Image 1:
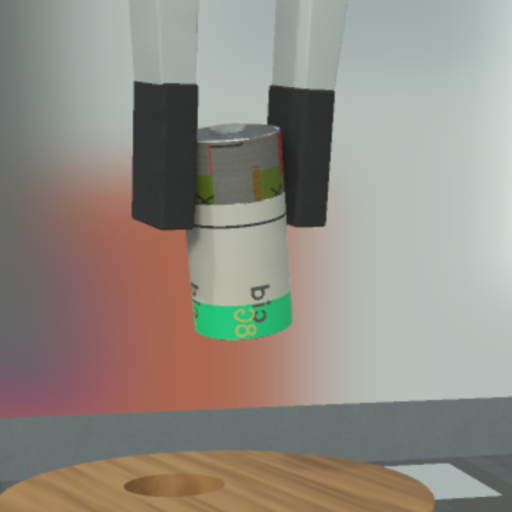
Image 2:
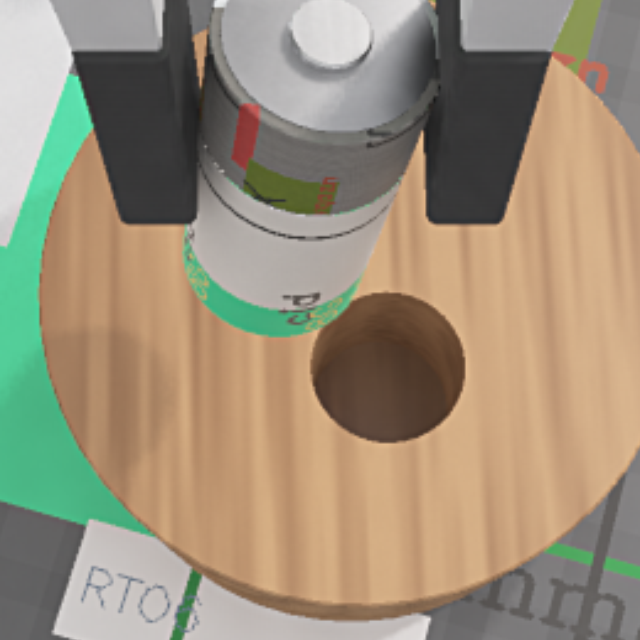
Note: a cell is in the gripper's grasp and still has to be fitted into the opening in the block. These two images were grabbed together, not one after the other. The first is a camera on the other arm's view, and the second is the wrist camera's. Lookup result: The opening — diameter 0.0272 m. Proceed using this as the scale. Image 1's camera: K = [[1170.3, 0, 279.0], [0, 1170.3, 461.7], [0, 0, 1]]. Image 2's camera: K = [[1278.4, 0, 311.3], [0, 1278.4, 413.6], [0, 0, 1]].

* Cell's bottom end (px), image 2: x=273, y=255
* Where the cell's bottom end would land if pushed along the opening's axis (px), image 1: x=246, y=481
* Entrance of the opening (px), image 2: x=387, y=366
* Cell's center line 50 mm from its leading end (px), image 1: x=228, y=131
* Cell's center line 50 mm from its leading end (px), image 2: x=329, y=38
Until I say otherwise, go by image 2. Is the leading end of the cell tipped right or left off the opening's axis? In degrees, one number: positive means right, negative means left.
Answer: -9
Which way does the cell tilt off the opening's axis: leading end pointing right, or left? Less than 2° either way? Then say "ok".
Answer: Left
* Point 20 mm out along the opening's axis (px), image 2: x=394, y=336
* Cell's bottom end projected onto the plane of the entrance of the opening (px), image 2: x=281, y=334
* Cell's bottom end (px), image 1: x=244, y=325
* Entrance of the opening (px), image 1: x=174, y=484
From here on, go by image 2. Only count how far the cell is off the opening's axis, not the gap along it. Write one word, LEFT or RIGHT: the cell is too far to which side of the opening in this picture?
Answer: LEFT
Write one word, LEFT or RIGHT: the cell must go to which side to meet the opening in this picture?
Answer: RIGHT
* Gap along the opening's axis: 42 mm
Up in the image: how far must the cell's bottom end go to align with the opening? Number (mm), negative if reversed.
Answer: -6
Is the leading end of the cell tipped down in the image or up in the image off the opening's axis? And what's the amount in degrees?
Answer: Down, 9°
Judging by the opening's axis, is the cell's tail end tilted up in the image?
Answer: Yes
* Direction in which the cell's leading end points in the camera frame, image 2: [-0.15, 0.35, 0.92]
